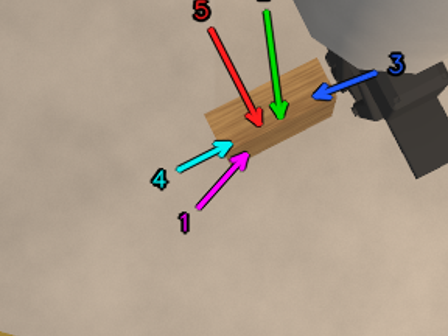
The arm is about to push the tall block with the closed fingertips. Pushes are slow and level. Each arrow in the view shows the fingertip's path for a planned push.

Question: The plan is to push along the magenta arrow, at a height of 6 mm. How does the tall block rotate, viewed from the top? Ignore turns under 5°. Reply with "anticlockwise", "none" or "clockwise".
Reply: none
